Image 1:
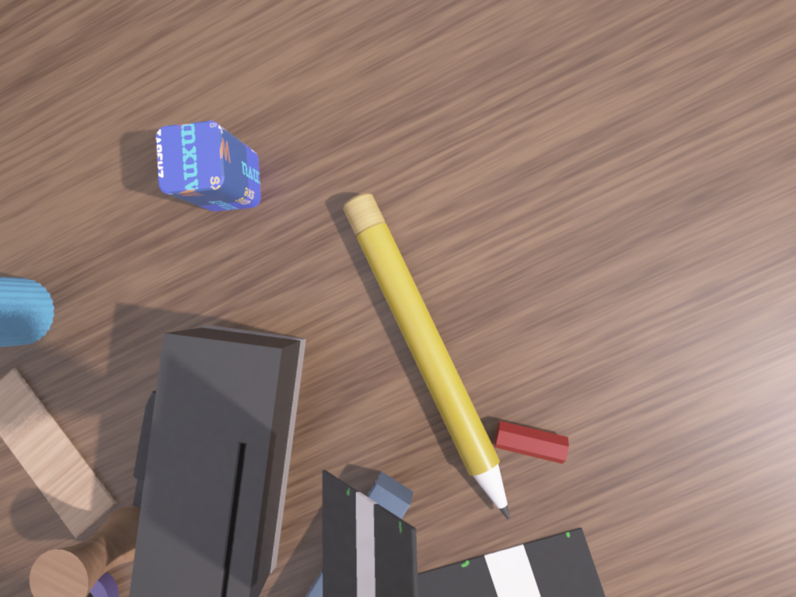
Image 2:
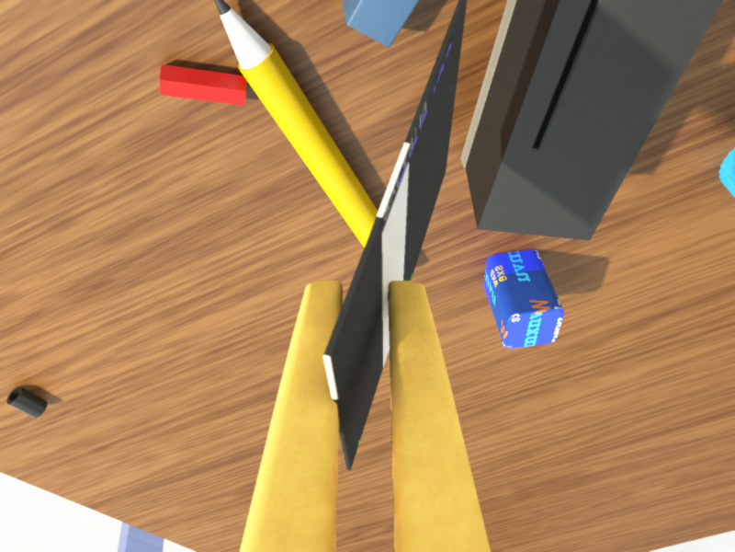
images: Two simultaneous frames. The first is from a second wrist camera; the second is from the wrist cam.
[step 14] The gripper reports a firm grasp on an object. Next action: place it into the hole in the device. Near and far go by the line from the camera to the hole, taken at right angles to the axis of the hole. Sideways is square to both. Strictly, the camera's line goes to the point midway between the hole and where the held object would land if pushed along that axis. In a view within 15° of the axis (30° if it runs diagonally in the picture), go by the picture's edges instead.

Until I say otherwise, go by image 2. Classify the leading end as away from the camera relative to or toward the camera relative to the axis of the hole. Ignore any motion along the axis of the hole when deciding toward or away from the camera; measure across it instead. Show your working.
Image 2: leading end at (453, 92), hole at (570, 63)
Image 1: leading end at (323, 563), hole at (232, 524)
Let g be the gap along the axis, d the offset away from image 2's camera, and s the offset to the right in image 2
s ≈ -28.6 mm
In image 2 it looks -8.3 mm out along the axis: 0.53 g + 0.84 d + 0.13 s = -8.3
In image 1 it looks -6.1 mm out along the axis: 0.46 g - 0.39 d + 0.8 s = -6.1
Solving: g = 20.8 mm, d = -18.5 mm
Answer: toward
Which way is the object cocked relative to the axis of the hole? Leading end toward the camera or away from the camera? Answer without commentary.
toward
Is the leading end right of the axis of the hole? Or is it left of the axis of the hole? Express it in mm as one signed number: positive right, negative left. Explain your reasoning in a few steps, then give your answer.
Leading end at (453, 92), hole at (570, 63)
Gap along the axis ≈ 20.7 mm
Pushed straight in, it lands at (445, 52)
Its miss has a component of 114.3 px left
Scale that way ≈ 3.99 px/mm
Offset = 114.3 / 3.99 = 28.6 mm
Answer: -28.6
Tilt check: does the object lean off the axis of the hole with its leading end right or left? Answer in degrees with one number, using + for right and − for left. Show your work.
Leading end at (453, 92)
50 mm back along its center line: (398, 256)
If it were straight, that would be at (482, 231)
The difference has a component of 90.9 px left
At about 5.2 px/mm, that's 90.9 / 5.2 = 17.5 mm
Its rear end leans asin(17.5 / 50) = 20° that way, so its leading end points right
Answer: 20
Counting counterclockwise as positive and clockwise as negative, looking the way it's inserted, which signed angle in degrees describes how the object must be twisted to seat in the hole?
-7°
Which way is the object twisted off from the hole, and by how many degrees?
Counterclockwise, 7°
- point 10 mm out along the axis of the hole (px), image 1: (222, 537)
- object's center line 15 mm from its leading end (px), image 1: (333, 578)
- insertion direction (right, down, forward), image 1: [0.00, 0.00, 1.00]
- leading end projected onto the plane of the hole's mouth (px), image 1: (332, 533)
